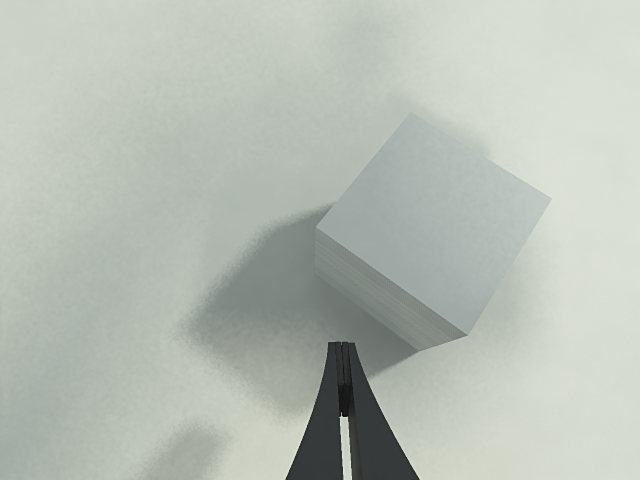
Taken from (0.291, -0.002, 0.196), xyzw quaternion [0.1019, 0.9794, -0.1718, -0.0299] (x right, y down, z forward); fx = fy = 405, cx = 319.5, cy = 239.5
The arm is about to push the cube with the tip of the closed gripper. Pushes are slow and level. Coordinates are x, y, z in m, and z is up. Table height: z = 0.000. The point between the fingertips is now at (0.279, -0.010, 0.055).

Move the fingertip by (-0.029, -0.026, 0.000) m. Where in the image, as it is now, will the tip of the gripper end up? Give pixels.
(399, 267)

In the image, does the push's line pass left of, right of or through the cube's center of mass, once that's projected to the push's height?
Through it

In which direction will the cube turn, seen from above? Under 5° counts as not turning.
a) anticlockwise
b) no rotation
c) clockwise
b

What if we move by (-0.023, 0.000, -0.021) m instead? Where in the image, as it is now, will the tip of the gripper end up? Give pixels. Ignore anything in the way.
(393, 348)

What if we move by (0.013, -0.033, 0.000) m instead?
(283, 271)

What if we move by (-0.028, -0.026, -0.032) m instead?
(383, 288)

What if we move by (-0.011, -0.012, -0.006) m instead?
(362, 319)

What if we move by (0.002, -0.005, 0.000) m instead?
(330, 344)

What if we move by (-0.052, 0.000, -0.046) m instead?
(444, 339)

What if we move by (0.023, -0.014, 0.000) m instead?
(265, 330)
